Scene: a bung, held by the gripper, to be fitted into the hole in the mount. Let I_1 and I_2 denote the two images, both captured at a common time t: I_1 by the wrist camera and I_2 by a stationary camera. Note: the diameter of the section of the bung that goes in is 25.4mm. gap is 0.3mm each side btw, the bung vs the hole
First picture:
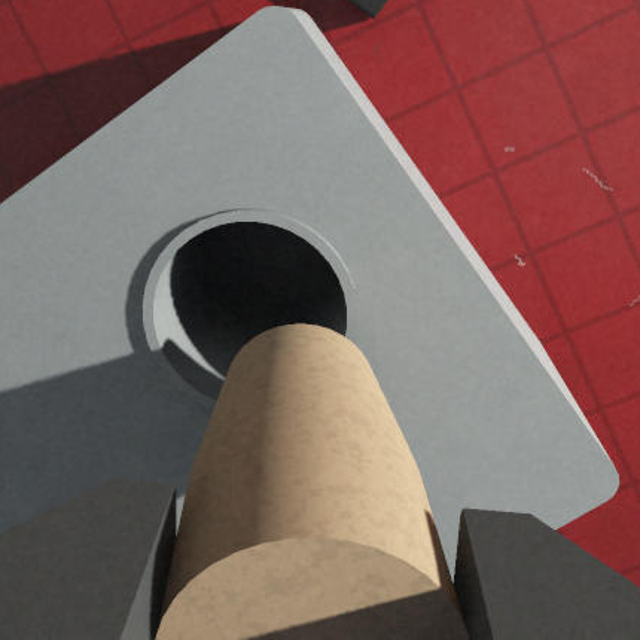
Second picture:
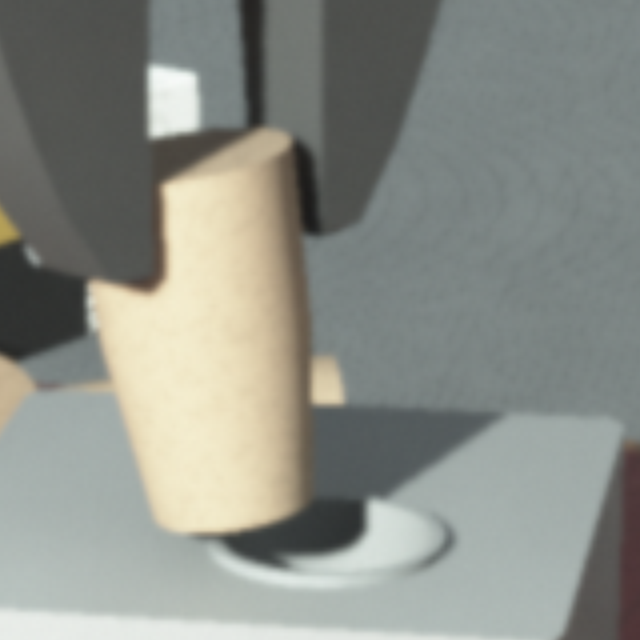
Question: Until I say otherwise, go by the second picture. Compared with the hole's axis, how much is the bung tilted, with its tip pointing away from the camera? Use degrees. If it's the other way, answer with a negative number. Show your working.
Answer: If it were straight, the bung would be seen about 70° from end-on
It's seen about 73° from end-on
Its rear end leans 73 - 70 = 3° farther from the camera, so its tip points closer to the camera
So: -3
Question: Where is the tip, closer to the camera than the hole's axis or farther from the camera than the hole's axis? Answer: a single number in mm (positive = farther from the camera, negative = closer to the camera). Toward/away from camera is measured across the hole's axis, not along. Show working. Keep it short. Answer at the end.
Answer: The second picture: tip at (234, 505), hole at (326, 534)
The first picture: tip at (299, 390), hole at (249, 316)
Let g be the gap along the axis, d the offset away from the second picture's camera, and s the offset to the right in the second picture
s ≈ -11.2 mm
In the second picture it looks 3.5 mm out along the axis: 0.94 g + 0.35 d = 3.5
In the first picture it looks 7.2 mm out along the axis: 0.34 g + 0.83 d - 0.43 s = 7.2
Solving: g = 3.1 mm, d = 1.6 mm
So: +1.6
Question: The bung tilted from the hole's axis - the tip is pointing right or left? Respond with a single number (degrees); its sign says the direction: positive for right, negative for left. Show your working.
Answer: Tip at (234, 505)
30 mm back along its center line: (197, 268)
If it were straight, that would be at (233, 269)
The difference has a component of 36.2 px left
At about 8.38 px/mm, that's 36.2 / 8.38 = 4.3 mm
Its rear end leans asin(4.3 / 30) = 8° that way, so its tip points right
So: +8
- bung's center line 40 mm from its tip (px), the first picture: (310, 632)
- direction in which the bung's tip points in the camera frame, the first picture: [0.03, -0.32, 0.95]
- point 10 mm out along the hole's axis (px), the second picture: (326, 456)
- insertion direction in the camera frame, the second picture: [-0.01, 0.94, 0.34]
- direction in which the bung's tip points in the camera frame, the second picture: [0.14, 0.94, 0.30]
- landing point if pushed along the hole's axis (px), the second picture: (234, 530)
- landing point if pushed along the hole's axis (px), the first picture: (300, 381)
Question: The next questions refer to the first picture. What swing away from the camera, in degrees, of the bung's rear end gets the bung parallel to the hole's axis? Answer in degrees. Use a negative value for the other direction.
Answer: -7
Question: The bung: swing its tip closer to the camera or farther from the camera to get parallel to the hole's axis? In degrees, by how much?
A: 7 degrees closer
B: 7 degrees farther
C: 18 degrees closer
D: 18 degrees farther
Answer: B
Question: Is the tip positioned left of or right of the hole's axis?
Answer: right
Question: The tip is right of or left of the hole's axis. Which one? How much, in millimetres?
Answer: right, 8.5 mm
